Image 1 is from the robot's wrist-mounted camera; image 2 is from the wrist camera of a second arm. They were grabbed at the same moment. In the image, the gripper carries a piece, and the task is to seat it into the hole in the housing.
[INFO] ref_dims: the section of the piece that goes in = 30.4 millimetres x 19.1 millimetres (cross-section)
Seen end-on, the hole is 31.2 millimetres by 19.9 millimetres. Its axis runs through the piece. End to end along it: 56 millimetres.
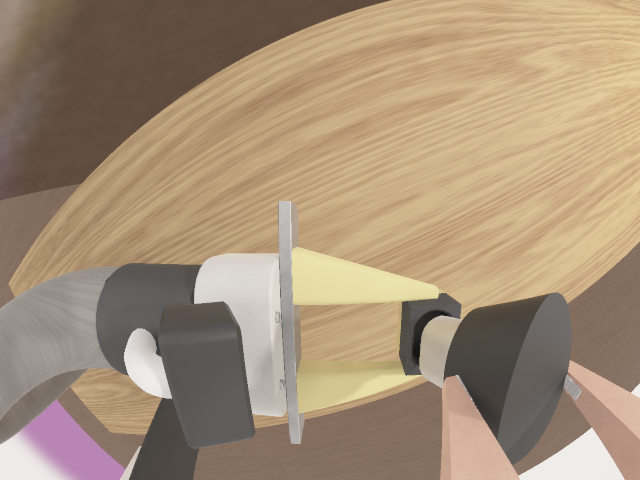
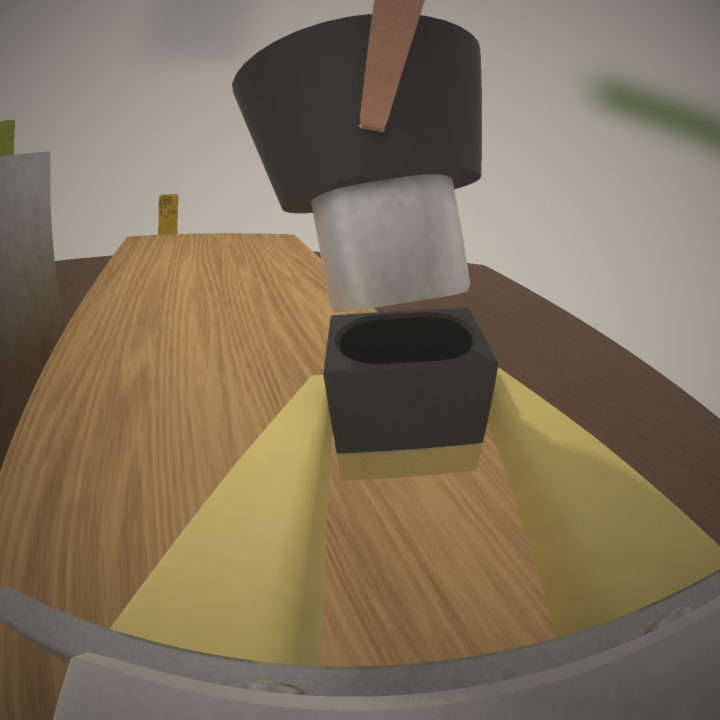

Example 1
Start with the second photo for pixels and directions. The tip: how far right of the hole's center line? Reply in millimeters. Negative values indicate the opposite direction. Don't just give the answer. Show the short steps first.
Tip at [400, 300], hole at [406, 335]
Gap along the axis ≈ 9.8 mm
Pushed straight in, it lands at [401, 339]
Its miss has a component of 4.9 px left
Scale that way ≈ 4.37 px/mm
Offset = 4.9 / 4.37 = 1.1 mm
Answer: -1.1

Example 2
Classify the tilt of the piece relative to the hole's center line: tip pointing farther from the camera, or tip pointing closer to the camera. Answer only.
Closer

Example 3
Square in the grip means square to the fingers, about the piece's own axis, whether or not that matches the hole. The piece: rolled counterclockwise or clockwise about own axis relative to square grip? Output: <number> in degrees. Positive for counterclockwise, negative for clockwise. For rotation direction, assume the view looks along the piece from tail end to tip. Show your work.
Across its tip, its midline runs from [335, 310] to [465, 290]
Square in the fingers, that would run from [335, 311] to [465, 290]
So it's rolled about 1° clockwise
Answer: -1

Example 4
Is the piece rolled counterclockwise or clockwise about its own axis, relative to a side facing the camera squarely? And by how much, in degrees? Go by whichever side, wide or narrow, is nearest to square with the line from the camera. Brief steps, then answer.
Across its tip, its midline runs from [335, 310] to [465, 290]
Square to the camera, that would run from [335, 310] to [466, 290]
So it's rolled about 2° counterclockwise
Answer: 2° counterclockwise

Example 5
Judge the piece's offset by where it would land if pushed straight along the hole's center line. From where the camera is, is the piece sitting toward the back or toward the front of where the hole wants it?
front

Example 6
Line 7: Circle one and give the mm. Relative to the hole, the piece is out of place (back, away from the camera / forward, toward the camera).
Forward, toward the camera, 1.7 mm

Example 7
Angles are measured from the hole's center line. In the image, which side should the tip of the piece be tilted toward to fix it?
Left

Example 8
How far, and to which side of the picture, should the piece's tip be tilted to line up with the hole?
8° to the left

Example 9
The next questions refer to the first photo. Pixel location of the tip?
[436, 348]

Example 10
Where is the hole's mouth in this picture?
[434, 342]

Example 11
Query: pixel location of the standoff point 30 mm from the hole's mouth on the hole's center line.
[453, 371]

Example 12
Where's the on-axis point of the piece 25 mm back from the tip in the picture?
[475, 363]

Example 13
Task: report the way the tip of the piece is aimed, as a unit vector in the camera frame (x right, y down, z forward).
[-0.25, 0.08, 0.97]

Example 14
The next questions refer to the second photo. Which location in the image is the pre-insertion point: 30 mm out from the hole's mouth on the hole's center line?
[404, 204]

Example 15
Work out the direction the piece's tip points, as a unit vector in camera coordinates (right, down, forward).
[0.17, 0.96, 0.22]

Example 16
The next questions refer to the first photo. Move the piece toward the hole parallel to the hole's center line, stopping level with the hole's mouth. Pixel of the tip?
[431, 339]

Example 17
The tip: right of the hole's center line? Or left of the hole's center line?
Left

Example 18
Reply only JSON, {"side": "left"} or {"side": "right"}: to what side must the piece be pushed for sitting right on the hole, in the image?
{"side": "right"}
